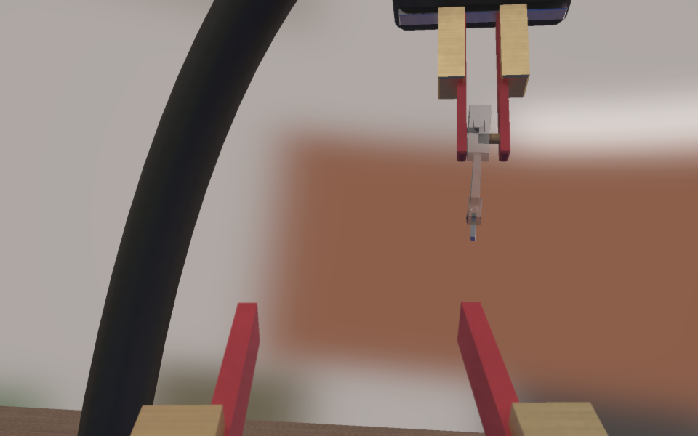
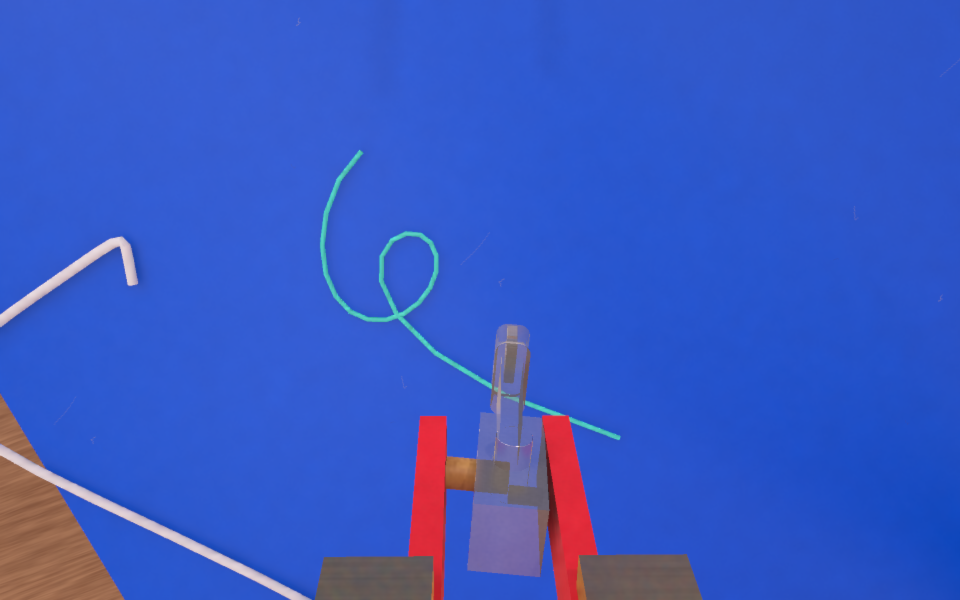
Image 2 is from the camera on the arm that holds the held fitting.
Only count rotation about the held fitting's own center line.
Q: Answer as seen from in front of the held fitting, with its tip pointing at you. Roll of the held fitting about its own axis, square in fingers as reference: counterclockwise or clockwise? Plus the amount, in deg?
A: 4° counterclockwise
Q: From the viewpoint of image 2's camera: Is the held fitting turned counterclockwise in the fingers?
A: No
